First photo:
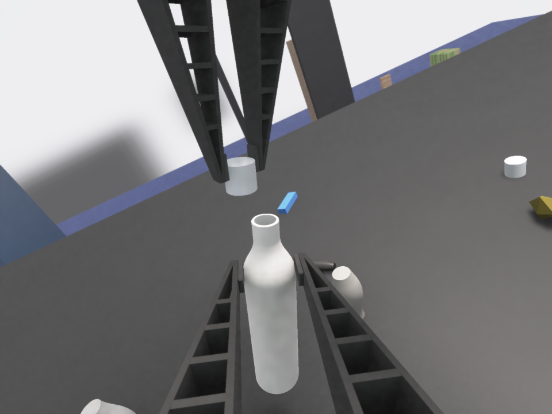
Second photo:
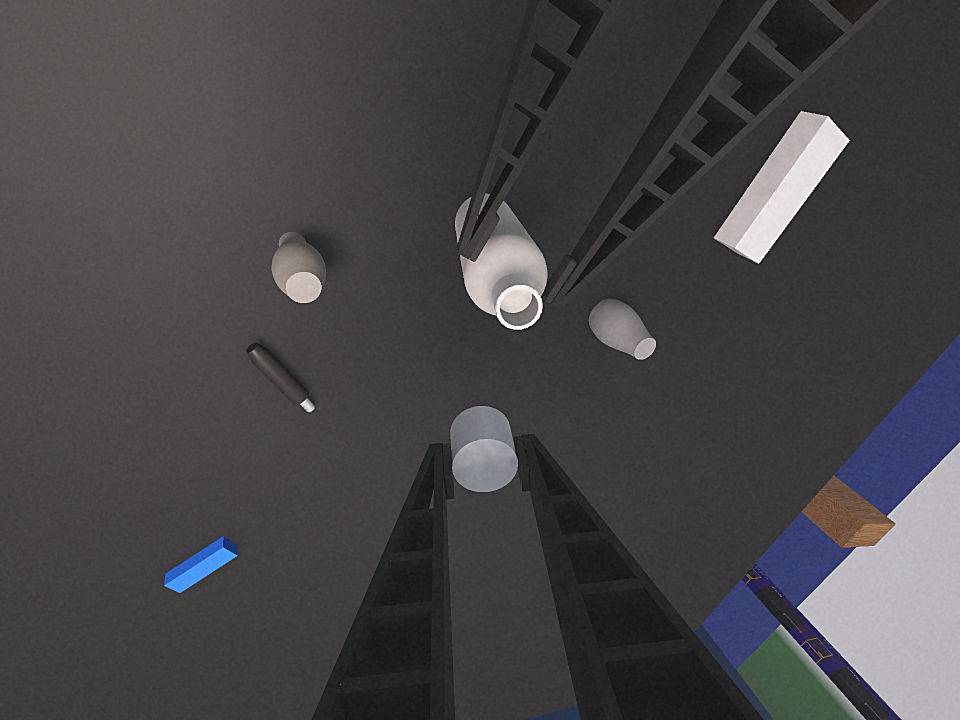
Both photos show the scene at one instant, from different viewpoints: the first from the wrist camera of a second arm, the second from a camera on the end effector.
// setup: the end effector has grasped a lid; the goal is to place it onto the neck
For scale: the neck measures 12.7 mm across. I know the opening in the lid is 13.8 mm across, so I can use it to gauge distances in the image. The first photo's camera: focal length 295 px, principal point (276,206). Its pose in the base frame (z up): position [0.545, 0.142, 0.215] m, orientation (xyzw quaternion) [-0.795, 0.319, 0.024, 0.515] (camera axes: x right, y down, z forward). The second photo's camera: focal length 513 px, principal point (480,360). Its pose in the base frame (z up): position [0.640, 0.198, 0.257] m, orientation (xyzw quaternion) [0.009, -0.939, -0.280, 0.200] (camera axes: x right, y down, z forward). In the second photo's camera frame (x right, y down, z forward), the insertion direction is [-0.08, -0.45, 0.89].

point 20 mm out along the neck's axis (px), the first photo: (261,178)
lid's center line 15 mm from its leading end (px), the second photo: (484,462)
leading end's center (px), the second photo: (480,430)
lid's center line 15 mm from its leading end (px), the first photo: (239,164)
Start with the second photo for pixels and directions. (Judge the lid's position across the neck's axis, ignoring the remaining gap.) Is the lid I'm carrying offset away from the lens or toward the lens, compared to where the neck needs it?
It's offset away from the lens.
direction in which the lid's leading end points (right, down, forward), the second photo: [-0.08, -0.45, 0.89]
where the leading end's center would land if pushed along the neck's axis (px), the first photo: (241,190)
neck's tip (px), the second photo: (519,308)
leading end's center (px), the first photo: (241,189)
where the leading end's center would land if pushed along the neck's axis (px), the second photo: (480,430)
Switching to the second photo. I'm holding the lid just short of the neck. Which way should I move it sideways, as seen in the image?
Right.
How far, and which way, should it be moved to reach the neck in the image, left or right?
18.7 mm right
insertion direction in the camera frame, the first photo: [0.05, 0.90, 0.44]
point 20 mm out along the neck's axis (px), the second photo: (531,338)
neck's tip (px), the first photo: (265,219)
